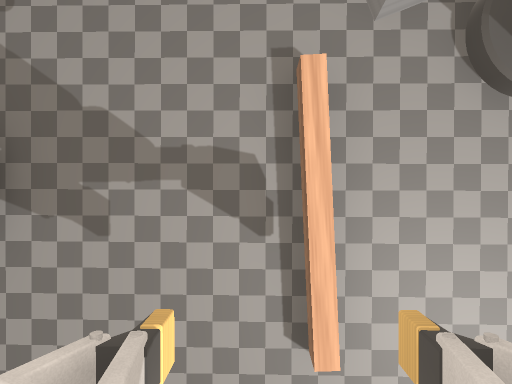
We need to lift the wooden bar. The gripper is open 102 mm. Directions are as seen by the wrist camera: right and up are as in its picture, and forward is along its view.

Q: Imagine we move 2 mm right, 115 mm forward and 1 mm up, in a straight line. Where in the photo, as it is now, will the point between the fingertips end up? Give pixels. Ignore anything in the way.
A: (275, 272)

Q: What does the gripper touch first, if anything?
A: The table

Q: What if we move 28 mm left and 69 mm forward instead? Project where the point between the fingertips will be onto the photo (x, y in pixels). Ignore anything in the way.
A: (234, 290)
